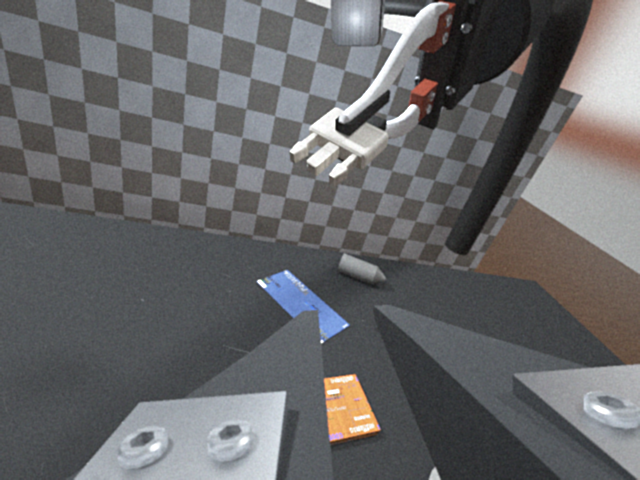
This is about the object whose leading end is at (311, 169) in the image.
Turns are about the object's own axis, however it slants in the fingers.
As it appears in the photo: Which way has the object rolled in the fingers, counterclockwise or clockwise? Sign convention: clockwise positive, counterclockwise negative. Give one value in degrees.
+5

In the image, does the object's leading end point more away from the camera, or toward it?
toward

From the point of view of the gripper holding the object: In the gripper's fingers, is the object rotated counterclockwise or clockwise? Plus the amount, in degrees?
5° counterclockwise

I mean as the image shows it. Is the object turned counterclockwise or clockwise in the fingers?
clockwise
